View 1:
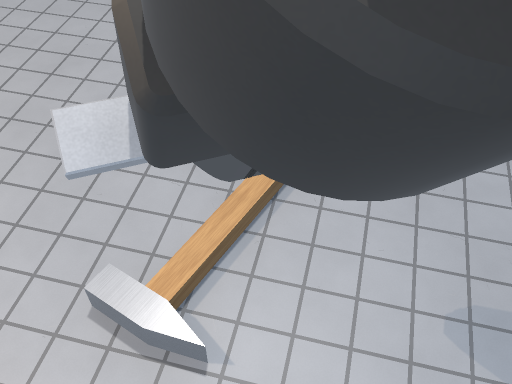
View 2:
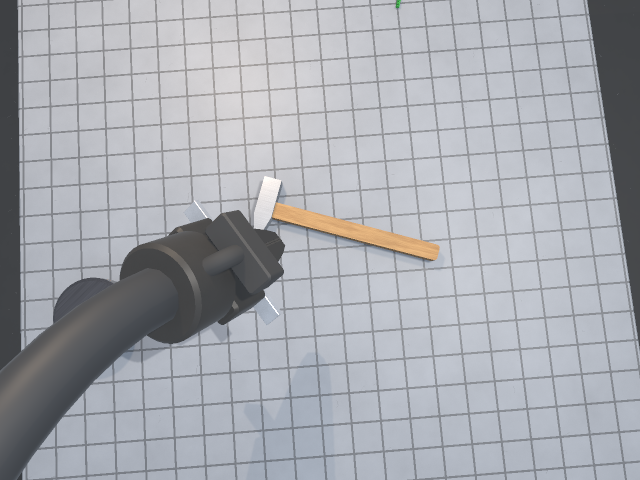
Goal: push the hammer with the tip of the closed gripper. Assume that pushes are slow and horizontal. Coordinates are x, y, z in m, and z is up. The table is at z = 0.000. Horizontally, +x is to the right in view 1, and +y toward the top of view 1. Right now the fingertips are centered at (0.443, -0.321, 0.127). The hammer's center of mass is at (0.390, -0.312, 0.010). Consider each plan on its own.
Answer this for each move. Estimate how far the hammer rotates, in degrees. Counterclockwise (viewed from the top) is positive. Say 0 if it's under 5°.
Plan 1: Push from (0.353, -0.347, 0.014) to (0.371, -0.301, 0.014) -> -24
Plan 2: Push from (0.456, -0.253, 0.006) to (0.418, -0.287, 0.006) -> 11
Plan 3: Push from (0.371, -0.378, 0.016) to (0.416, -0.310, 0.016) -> 44
